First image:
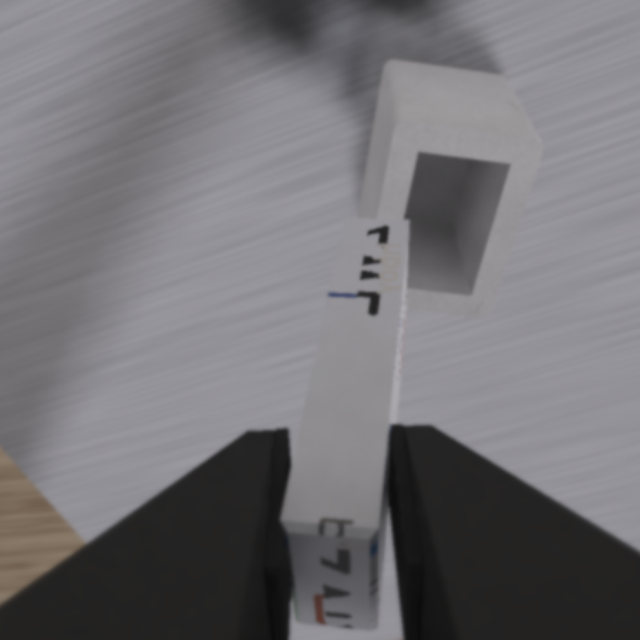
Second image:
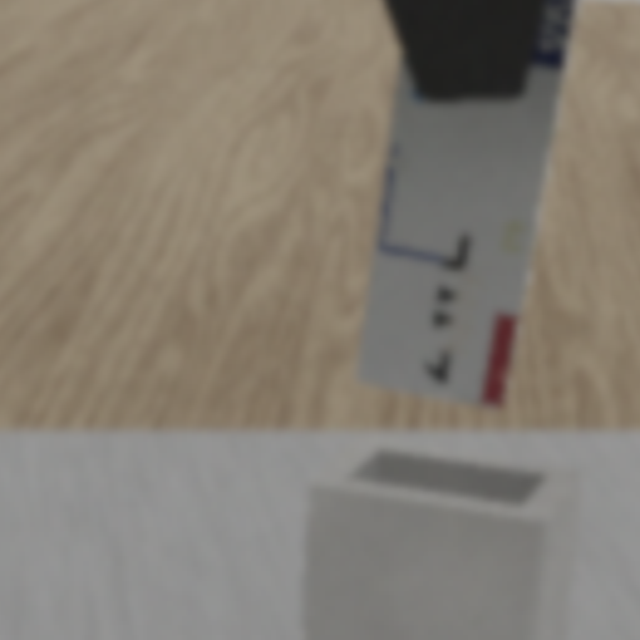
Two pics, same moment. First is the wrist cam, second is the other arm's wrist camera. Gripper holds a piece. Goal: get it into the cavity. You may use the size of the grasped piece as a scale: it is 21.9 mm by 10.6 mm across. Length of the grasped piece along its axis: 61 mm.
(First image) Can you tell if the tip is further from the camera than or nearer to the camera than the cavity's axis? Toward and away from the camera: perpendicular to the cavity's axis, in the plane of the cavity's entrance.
Nearer
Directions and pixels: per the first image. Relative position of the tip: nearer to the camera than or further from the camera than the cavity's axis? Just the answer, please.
Nearer
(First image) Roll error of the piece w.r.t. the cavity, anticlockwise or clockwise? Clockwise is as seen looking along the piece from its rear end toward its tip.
Anticlockwise
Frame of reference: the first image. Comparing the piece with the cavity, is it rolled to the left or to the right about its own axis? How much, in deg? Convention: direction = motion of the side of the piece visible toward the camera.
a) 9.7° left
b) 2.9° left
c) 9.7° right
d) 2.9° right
a
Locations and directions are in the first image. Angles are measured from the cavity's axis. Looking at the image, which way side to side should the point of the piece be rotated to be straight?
Left
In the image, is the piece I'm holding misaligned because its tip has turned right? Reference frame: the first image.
Yes
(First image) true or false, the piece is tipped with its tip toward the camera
true
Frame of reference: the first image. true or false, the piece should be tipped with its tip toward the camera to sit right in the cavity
false
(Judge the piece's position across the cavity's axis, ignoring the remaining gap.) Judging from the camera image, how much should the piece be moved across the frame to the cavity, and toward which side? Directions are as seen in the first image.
14 mm toward the right
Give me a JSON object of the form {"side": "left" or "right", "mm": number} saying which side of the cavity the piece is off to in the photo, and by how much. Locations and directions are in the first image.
{"side": "left", "mm": 14}
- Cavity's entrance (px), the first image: (446, 228)
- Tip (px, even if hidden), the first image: (376, 271)
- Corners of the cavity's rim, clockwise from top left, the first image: (418, 151), (511, 163), (471, 296), (388, 286)
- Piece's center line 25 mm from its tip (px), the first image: (362, 371)
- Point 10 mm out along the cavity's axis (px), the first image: (452, 254)
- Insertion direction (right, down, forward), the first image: [0.01, -0.63, 0.78]
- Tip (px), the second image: (433, 385)
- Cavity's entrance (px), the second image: (448, 476)
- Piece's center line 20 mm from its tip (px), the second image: (454, 254)
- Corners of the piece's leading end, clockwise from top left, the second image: (371, 360), (503, 386), (496, 410), (361, 383)
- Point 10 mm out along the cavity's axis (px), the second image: (453, 414)
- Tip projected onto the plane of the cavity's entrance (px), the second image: (424, 504)
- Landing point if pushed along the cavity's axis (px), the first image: (372, 221)
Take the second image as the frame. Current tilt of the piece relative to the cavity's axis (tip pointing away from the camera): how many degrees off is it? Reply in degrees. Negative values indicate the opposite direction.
7.9
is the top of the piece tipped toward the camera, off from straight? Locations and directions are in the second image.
yes
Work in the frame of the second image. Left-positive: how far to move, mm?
-3 mm
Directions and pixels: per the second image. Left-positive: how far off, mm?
3 mm
